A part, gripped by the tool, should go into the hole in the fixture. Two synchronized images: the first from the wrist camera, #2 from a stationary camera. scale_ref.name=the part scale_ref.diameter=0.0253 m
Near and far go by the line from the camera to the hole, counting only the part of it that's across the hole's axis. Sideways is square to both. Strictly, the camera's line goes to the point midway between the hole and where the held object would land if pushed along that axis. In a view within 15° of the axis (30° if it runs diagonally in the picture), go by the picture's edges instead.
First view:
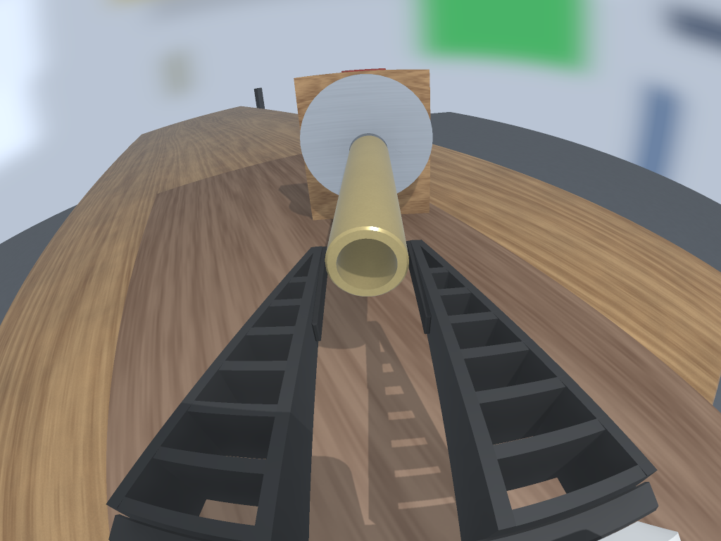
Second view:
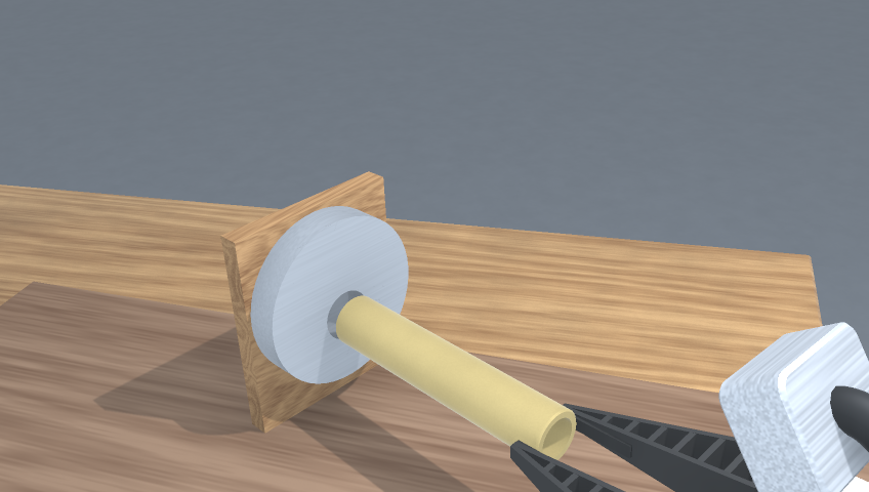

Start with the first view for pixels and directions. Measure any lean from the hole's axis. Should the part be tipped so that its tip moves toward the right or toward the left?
Its tip should move toward the left.
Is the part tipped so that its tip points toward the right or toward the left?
Its tip points toward the right.
